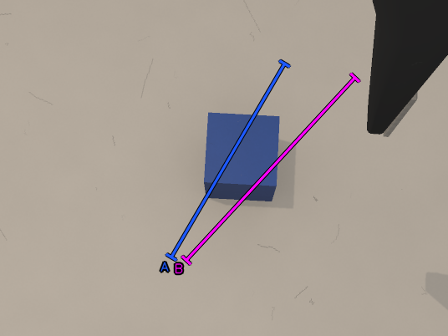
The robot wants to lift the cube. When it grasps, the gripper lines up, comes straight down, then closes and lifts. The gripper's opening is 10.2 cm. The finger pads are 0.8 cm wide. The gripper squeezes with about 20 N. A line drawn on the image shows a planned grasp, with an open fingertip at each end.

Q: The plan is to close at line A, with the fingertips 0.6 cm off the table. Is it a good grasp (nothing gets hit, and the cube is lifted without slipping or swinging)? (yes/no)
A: yes
